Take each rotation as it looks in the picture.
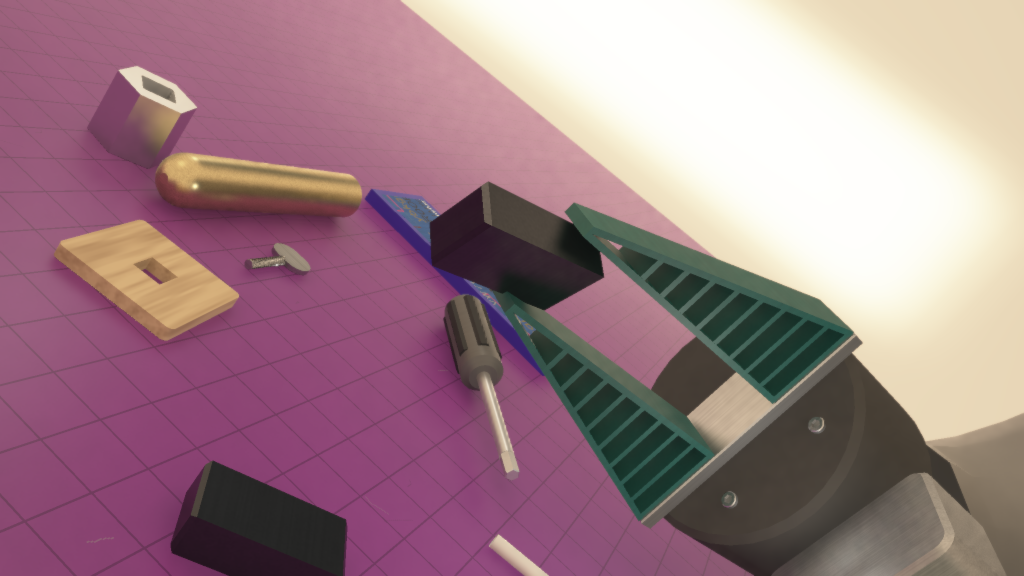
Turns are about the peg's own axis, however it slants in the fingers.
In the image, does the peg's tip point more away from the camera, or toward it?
toward
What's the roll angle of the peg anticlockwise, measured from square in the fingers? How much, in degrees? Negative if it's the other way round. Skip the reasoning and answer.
-26
